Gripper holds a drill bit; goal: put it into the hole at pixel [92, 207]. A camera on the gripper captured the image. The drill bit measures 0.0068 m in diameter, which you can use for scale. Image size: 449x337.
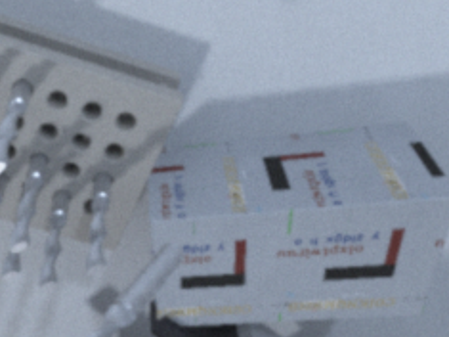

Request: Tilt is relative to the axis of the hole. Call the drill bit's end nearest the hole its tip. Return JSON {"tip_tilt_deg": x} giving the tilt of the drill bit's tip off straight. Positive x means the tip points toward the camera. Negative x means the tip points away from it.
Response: {"tip_tilt_deg": -7}

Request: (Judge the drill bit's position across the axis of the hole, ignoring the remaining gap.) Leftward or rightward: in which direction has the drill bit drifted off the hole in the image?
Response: Rightward

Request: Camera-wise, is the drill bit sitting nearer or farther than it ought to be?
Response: nearer

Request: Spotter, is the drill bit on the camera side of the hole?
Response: Yes

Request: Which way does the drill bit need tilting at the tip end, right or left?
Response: Left

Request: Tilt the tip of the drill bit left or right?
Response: Left
